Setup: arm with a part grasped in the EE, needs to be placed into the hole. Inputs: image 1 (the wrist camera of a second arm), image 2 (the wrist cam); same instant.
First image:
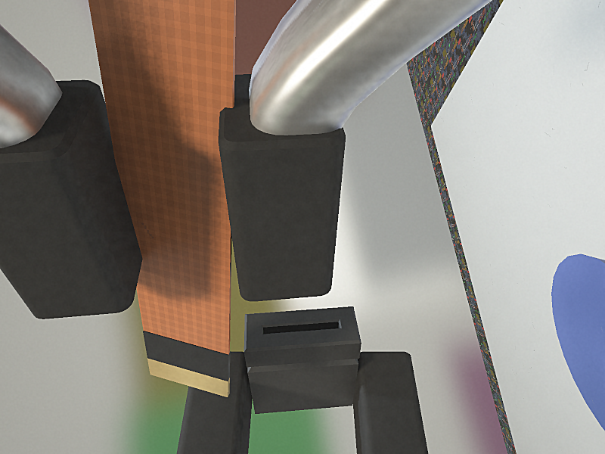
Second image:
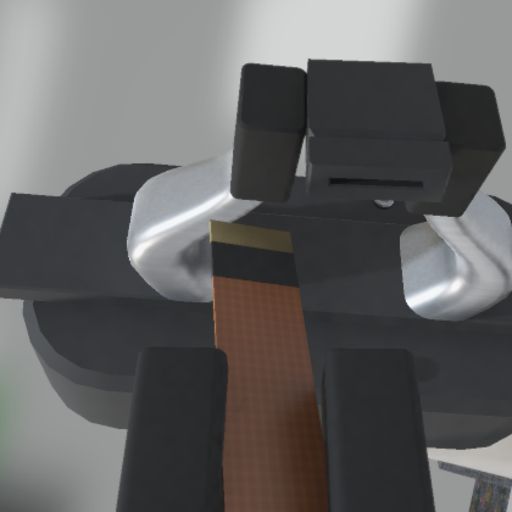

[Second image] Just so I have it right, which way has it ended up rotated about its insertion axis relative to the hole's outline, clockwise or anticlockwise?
Clockwise
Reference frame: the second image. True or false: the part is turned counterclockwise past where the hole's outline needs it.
False
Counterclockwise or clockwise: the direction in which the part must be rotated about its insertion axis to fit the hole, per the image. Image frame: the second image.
counterclockwise
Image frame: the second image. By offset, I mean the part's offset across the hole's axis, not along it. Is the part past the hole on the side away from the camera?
Yes
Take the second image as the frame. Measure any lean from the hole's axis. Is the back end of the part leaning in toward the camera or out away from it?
toward
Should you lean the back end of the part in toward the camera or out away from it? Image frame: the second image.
away
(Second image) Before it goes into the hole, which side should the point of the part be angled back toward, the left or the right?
It should be angled back toward the right.
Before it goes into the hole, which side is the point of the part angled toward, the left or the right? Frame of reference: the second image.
It's angled toward the left.
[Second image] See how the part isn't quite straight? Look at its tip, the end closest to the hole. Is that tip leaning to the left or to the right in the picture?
Left
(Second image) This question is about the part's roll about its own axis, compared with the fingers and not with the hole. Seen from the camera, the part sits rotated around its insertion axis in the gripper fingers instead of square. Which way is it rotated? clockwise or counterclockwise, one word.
clockwise
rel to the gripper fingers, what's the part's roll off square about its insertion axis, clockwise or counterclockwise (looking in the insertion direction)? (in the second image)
clockwise
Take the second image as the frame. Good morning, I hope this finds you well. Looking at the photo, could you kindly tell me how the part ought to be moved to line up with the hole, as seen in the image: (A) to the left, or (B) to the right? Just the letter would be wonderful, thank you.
B
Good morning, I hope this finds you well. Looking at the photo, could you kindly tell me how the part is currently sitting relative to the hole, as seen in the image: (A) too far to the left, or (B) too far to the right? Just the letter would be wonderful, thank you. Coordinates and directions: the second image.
A
